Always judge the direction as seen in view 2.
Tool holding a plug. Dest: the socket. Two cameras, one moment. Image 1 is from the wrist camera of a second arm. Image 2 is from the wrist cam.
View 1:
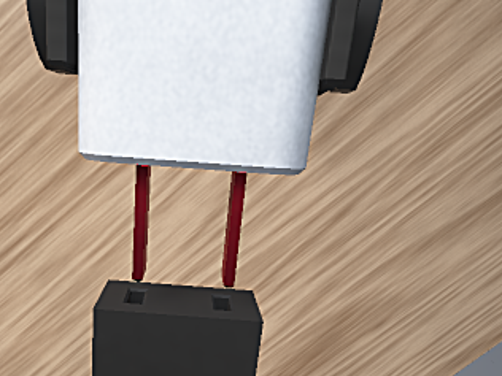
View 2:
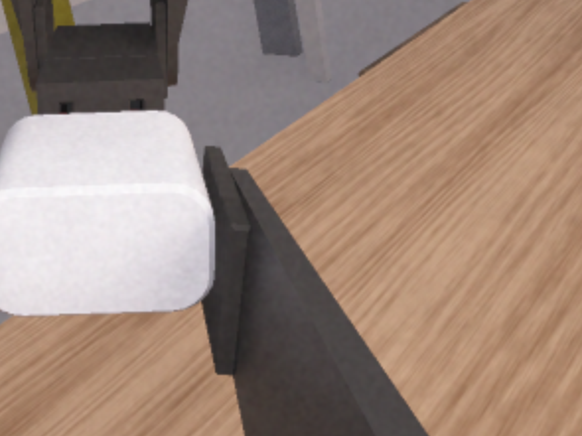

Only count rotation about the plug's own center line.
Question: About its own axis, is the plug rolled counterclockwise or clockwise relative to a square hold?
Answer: counterclockwise
